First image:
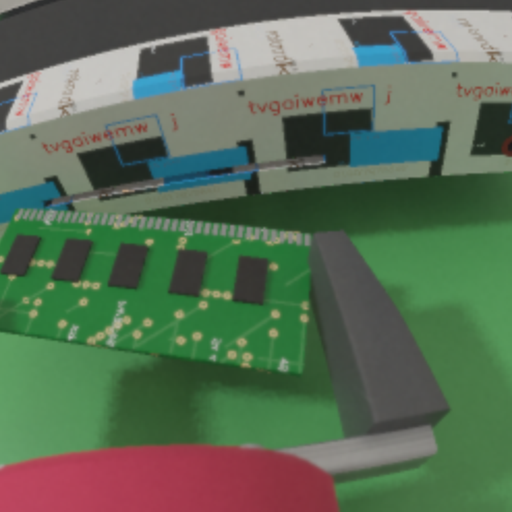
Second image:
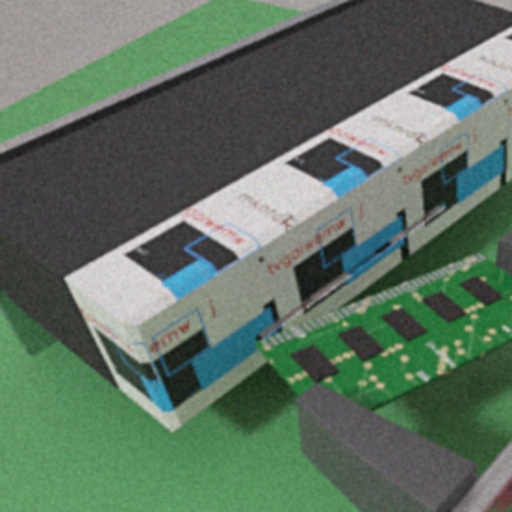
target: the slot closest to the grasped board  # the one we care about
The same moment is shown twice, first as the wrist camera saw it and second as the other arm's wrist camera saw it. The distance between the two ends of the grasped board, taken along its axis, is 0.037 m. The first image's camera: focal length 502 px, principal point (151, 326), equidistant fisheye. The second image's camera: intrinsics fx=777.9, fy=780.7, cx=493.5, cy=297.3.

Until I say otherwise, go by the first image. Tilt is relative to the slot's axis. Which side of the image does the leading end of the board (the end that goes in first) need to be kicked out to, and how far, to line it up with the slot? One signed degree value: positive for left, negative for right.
10°
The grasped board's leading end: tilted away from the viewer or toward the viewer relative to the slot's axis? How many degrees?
toward, 3°
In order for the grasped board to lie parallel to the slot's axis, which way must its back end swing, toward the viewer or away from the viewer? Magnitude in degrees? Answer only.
toward, 3°
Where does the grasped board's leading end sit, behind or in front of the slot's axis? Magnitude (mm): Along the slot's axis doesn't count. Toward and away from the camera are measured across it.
behind, 1.8 mm
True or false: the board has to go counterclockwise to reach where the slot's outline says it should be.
True.
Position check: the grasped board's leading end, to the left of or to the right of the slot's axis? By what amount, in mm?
left, 5.3 mm
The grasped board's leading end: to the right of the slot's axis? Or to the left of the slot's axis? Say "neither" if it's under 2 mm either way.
left
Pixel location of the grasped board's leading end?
(155, 218)
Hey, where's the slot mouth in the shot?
(176, 179)
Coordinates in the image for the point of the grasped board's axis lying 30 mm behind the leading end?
(125, 321)
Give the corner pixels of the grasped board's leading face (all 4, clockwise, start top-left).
(22, 207), (305, 232), (304, 237), (23, 211)
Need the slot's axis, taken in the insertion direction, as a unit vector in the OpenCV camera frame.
[0.04, -0.85, 0.52]
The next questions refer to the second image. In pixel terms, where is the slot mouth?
(359, 265)
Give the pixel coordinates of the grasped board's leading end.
(378, 294)
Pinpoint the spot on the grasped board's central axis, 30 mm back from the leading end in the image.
(442, 352)
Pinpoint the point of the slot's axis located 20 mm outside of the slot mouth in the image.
(408, 293)
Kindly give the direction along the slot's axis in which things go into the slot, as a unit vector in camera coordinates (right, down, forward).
[-0.79, -0.42, 0.45]
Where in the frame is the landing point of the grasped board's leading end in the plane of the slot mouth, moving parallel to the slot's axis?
(346, 276)
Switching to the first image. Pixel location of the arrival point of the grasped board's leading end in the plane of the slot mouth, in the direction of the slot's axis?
(156, 183)
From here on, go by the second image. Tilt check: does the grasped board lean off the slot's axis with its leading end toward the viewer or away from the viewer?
away
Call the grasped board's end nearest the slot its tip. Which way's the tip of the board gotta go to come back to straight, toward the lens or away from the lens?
Toward
